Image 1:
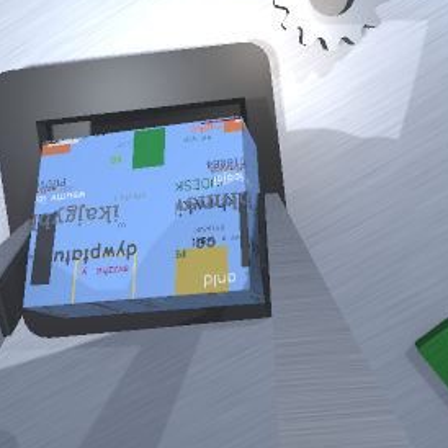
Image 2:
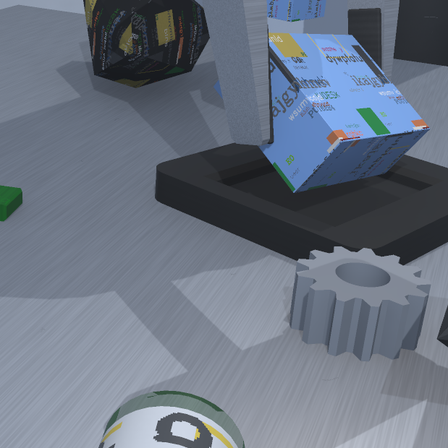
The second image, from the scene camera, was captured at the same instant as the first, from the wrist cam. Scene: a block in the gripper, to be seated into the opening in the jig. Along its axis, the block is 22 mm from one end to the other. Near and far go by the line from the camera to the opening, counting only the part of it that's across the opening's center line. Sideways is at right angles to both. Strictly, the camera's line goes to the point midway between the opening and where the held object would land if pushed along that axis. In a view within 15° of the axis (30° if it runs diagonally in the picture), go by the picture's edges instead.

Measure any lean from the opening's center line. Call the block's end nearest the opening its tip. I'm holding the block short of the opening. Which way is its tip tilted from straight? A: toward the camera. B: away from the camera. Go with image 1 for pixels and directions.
B
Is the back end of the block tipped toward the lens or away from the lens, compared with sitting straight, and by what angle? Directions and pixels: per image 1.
Toward the lens, 24°
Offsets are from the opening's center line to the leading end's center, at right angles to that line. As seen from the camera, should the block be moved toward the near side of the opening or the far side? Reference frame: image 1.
near
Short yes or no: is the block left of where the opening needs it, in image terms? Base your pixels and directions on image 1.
No
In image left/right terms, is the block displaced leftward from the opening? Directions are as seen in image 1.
No
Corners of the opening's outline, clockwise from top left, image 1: [43, 126], [238, 104], [257, 257], [65, 276]
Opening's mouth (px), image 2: [326, 178]
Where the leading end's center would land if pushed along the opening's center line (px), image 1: [172, 213]
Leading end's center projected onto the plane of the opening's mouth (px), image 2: [297, 175]
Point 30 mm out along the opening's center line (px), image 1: [126, 225]
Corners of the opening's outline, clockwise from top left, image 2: [212, 176], [321, 143], [435, 180], [333, 223]
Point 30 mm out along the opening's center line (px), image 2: [339, 86]
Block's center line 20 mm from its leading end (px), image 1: [138, 210]
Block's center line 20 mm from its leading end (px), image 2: [343, 87]
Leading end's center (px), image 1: [164, 229]
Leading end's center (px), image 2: [303, 132]
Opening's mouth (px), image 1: [150, 192]
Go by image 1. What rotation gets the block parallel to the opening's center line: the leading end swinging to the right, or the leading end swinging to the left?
Left
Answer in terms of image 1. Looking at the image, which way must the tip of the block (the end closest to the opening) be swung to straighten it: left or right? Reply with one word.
left
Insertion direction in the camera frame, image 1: [0.04, -0.08, 1.00]
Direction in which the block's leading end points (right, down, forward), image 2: [-0.54, 0.58, 0.61]
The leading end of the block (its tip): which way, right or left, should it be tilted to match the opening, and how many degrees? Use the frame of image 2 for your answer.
Right, 31°
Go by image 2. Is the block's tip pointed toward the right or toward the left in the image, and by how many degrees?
Toward the left, 31°
